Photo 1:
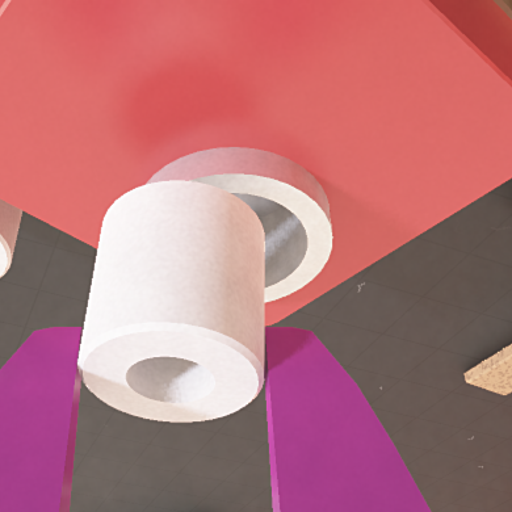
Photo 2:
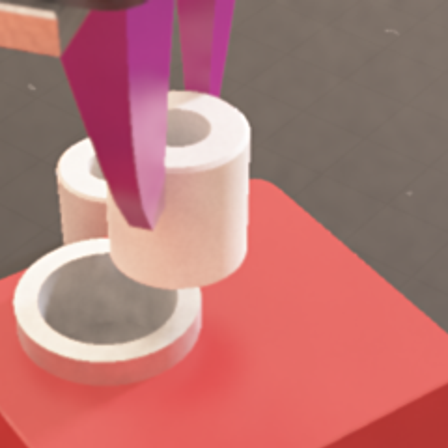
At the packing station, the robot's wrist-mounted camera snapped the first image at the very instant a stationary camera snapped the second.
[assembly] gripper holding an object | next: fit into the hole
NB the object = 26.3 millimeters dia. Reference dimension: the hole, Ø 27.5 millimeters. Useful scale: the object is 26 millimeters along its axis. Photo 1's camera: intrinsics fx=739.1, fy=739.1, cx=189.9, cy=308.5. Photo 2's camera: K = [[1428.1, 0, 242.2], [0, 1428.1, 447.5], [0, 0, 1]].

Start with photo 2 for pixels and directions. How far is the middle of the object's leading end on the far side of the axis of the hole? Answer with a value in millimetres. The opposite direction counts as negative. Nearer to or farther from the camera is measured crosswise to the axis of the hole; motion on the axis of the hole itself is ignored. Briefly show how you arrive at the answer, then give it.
Photo 2: leading end at (177, 246), hole at (107, 297)
Photo 1: leading end at (183, 240), hole at (231, 247)
Let g be the gap along the axis, d the offset away from photo 2's camera, and s the offset to the right in photo 2
s ≈ 14.0 mm
In photo 2 it looks 9.0 mm out along the axis: 0.75 g + 0.66 d - 0.02 s = 9.0
In photo 1 it looks -7.8 mm across the axis (right is positive): -0.95 d - 0.3 s = -7.8
Solving: g = 9.0 mm, d = 3.8 mm
Answer: 3.8
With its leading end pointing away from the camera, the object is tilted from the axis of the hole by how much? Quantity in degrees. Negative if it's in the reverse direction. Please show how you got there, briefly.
If it were straight, the object would be seen about 51° from end-on
It's seen about 53° from end-on
Its back end leans 53 - 51 = 2° away from the camera, so its leading end points toward the camera
Answer: -2
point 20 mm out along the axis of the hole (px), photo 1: (232, 338)
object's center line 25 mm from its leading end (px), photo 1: (171, 372)
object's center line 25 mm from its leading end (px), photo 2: (176, 134)
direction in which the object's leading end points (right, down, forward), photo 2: [-0.02, 0.70, 0.71]
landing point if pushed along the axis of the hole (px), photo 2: (178, 281)
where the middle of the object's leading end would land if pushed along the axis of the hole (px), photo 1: (184, 200)
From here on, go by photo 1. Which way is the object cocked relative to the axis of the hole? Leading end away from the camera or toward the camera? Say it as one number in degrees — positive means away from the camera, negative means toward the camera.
0
